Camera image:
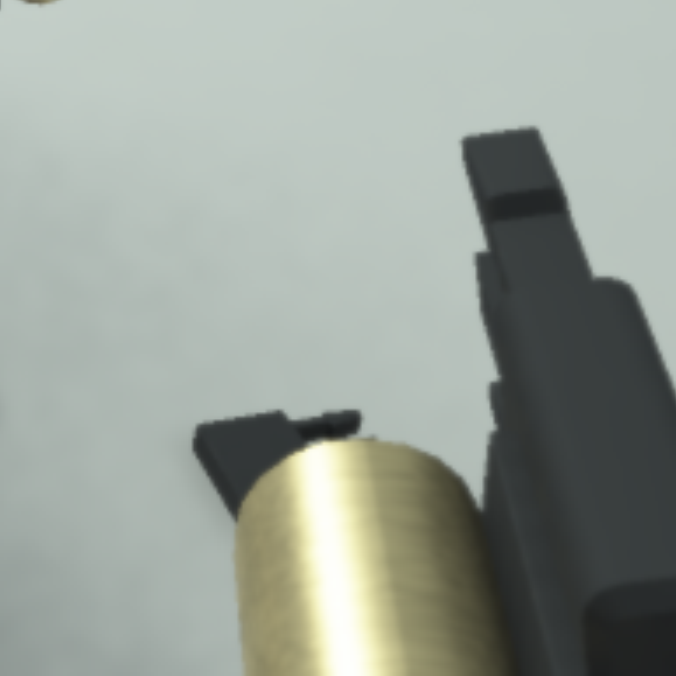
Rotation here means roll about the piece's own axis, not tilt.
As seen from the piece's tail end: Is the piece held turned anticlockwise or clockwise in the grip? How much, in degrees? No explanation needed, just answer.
10 deg anticlockwise
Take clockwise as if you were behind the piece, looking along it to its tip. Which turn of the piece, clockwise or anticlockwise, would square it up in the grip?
Clockwise
